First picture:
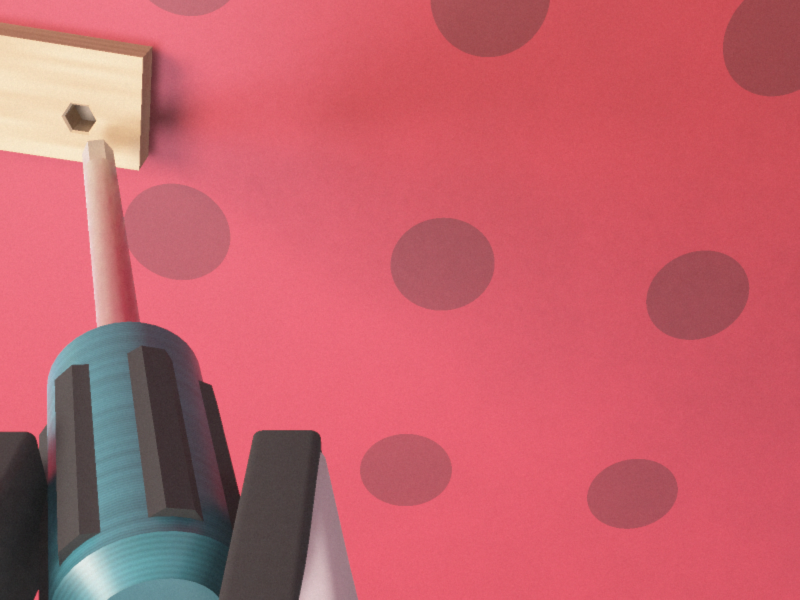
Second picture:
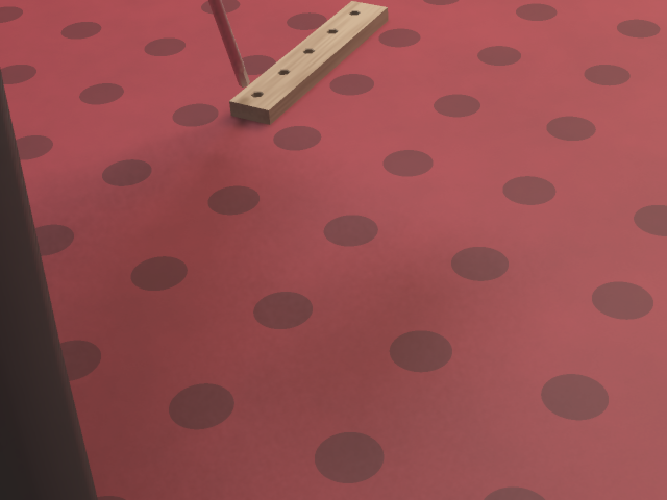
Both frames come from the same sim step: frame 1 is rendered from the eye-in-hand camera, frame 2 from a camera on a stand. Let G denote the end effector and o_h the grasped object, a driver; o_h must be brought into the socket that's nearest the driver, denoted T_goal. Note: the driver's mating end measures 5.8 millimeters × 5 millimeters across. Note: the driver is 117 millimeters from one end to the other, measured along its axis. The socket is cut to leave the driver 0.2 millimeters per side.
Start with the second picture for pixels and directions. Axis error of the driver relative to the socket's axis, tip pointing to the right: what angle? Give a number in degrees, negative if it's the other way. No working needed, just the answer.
10

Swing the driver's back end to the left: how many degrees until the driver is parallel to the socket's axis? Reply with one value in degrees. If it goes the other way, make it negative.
-10

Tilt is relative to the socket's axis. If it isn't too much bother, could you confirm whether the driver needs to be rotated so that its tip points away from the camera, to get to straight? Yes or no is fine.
No

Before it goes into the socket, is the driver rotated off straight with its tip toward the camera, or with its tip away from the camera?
It's rotated with its tip away from the camera.

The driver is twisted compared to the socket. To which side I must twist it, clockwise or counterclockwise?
Clockwise

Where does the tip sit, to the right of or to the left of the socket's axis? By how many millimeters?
left, 5.7 mm

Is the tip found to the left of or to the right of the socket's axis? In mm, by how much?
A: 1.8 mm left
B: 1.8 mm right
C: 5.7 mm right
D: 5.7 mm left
D

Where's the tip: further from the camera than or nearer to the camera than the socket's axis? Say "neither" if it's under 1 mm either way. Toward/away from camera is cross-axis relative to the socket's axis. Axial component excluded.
nearer

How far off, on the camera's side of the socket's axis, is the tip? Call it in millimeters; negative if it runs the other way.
2.8

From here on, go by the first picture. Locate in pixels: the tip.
(97, 151)

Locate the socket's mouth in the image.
(80, 119)

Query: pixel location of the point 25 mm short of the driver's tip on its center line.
(104, 207)

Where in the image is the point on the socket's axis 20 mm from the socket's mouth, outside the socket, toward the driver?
(48, 154)

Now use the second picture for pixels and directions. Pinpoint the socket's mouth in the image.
(257, 94)

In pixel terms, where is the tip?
(244, 84)

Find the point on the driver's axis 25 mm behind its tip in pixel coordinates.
(231, 46)

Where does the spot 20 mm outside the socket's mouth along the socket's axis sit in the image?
(253, 58)

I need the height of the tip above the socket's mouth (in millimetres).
7.8 mm

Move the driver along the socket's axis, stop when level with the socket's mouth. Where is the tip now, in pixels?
(246, 97)

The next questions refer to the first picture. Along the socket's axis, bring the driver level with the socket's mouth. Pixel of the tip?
(108, 137)

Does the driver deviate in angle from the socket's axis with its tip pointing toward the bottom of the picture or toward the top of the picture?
up

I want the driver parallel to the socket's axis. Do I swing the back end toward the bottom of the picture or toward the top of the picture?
up
